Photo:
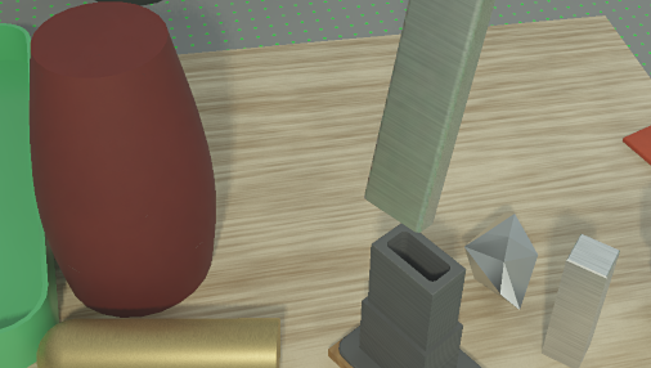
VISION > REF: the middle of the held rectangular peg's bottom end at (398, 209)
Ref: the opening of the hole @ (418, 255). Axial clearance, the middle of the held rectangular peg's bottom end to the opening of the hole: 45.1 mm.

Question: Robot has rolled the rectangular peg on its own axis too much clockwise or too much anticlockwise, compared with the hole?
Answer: anticlockwise

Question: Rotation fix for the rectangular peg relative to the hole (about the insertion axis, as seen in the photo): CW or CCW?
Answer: CW

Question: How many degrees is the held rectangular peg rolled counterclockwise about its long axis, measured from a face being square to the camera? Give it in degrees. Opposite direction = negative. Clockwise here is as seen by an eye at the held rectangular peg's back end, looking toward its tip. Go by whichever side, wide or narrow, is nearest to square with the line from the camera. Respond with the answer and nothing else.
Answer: -29

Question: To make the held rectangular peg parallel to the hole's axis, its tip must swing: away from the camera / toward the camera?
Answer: away

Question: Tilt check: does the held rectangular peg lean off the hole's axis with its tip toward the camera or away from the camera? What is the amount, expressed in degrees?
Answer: toward, 9°

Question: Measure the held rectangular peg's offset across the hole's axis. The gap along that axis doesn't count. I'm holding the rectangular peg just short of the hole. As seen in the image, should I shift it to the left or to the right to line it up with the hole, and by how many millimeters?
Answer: To the right, 10 mm

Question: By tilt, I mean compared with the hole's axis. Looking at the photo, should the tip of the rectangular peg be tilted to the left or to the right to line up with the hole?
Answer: To the right.

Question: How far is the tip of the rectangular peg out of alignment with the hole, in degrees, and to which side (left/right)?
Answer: 7 degrees, left

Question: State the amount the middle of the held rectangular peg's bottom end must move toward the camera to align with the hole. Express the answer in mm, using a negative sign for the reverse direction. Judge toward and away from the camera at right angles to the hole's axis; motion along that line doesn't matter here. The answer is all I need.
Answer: -17

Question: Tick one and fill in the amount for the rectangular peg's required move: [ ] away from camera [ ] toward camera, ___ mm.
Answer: Away from camera, 17 mm
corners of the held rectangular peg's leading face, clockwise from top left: (361, 197), (379, 186), (435, 221), (418, 234)
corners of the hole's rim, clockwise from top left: (384, 243), (404, 229), (453, 267), (432, 283)
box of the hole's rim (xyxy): [384, 229, 453, 283]
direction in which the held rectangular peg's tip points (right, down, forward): [-0.21, 0.85, 0.48]
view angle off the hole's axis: 41°
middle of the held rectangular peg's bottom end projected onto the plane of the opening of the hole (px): (392, 285)
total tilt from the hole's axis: 12°
